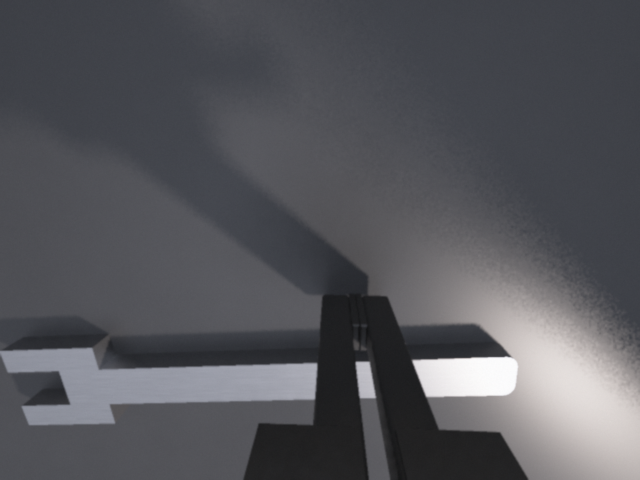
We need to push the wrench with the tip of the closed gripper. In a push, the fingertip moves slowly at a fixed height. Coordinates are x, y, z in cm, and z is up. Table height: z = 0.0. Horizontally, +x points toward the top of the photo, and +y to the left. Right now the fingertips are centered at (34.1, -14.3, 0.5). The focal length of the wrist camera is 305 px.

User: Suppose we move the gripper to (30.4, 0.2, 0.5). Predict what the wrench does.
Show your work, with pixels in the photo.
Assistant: The push goes from (354, 304) to (35, 372).
In the photo, it goes mostly left.
The center of mass is at (234, 375).
The push's line passes above the center of mass.
Pushing left, above the center of mass, turns it counterclockwise.
Answer: It slides, and turns counterclockwise by about 10° (seen from above).
